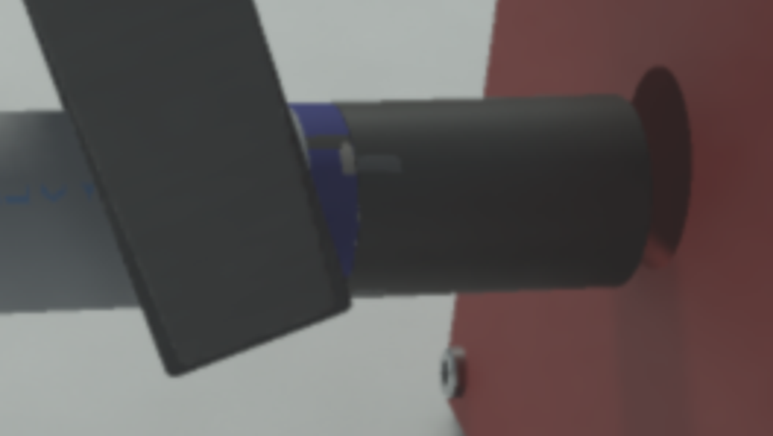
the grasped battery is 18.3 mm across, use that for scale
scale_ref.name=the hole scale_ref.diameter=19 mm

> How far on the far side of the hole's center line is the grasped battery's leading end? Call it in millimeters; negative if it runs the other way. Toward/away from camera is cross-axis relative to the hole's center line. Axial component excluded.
6
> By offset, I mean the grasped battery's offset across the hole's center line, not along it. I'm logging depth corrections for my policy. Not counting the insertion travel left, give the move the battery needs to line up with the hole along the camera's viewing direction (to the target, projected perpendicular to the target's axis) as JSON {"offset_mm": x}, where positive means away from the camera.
{"offset_mm": -6}
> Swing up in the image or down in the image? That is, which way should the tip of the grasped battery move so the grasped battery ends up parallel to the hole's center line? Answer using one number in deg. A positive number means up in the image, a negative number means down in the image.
-1
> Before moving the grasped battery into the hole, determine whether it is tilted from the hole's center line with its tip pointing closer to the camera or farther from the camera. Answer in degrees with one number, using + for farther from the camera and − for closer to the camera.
3
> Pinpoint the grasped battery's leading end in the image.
[617, 190]
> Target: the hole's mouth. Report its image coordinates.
[655, 168]
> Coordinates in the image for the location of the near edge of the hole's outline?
[692, 167]
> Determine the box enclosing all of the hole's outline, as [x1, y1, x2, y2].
[621, 65, 692, 270]
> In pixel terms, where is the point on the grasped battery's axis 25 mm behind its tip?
[367, 199]
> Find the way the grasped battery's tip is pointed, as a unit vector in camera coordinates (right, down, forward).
[0.97, -0.07, 0.23]
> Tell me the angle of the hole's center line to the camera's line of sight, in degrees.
70
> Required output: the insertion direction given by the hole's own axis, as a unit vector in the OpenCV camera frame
[0.98, -0.04, 0.19]
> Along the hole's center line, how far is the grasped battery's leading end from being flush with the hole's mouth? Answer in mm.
2 mm
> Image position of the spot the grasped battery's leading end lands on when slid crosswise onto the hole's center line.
[638, 168]
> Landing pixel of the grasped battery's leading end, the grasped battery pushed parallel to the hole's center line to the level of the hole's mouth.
[635, 190]
